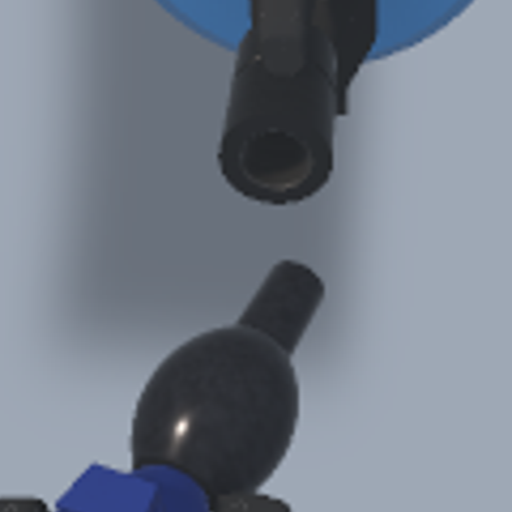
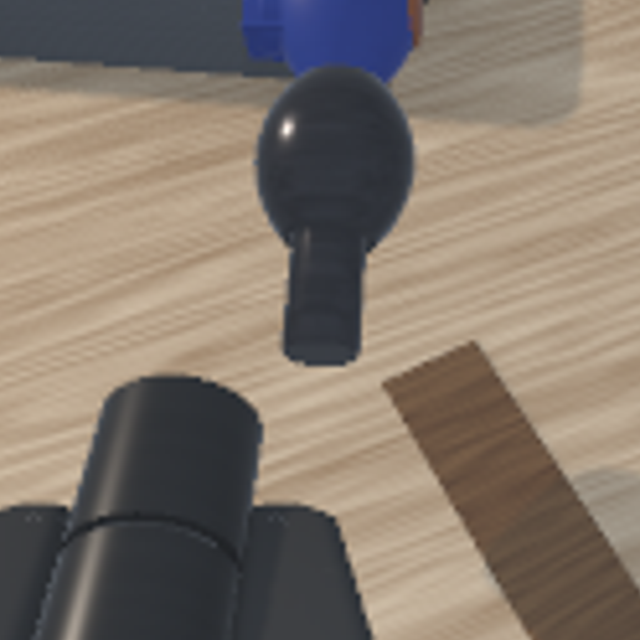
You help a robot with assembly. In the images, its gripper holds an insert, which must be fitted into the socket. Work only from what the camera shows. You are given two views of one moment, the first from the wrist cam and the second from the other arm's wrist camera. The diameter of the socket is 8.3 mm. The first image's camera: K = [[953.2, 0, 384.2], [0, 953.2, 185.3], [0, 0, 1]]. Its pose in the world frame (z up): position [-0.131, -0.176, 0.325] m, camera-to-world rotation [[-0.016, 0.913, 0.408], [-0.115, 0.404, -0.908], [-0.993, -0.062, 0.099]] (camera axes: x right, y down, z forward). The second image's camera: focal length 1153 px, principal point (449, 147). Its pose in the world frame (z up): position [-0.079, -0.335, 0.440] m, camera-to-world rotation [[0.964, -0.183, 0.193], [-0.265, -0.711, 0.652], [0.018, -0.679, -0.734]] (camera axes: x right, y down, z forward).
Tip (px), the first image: (297, 282)
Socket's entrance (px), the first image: (275, 160)
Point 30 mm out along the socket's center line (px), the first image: (255, 349)
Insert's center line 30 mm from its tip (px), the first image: (173, 490)
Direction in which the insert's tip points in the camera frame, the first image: [0.34, -0.61, 0.71]
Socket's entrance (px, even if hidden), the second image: (182, 426)
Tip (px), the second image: (320, 354)
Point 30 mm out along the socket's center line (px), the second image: (233, 194)
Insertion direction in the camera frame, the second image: [0.00, 0.63, -0.77]
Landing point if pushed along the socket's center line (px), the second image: (310, 444)
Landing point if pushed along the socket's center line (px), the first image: (301, 226)
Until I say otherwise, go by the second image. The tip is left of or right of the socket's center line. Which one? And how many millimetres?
Right, 11.1 mm
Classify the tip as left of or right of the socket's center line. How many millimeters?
Right, 11.1 mm
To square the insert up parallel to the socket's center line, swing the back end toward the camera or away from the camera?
Away
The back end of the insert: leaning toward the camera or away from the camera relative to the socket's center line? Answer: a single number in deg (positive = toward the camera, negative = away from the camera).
21.2
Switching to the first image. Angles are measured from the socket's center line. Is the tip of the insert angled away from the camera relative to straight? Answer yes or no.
no
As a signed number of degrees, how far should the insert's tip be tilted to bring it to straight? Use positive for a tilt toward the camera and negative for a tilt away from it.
-4.1°
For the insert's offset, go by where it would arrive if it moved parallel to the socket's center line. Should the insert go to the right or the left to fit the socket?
It should go to the left.
